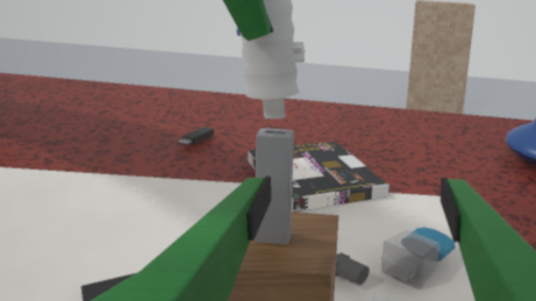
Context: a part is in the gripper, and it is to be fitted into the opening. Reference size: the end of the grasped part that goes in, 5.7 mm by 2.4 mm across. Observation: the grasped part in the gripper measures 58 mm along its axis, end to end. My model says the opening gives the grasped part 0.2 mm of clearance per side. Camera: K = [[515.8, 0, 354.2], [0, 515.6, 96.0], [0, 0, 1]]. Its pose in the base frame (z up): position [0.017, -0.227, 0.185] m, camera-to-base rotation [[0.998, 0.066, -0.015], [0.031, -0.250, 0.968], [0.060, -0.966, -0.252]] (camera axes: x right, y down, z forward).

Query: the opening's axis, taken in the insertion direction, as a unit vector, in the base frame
[0.00, 0.00, -1.00]

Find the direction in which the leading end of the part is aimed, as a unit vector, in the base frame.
[0.10, 0.02, -0.99]

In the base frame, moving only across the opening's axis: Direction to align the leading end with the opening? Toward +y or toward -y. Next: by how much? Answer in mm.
+y, 1 mm

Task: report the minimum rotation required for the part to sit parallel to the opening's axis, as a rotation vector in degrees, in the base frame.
[-1, 6, 0]

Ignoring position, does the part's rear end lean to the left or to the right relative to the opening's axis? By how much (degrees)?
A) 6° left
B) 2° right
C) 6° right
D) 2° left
A

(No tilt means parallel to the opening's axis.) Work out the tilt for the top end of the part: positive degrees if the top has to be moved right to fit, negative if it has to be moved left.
+6°
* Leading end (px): (274, 117)
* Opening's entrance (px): (275, 132)
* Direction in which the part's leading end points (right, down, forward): [0.04, 0.96, 0.27]
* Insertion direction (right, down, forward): [-0.06, 0.97, 0.25]
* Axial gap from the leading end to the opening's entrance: 5 mm
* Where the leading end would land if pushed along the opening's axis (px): (274, 133)
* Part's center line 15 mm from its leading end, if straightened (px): (276, 62)
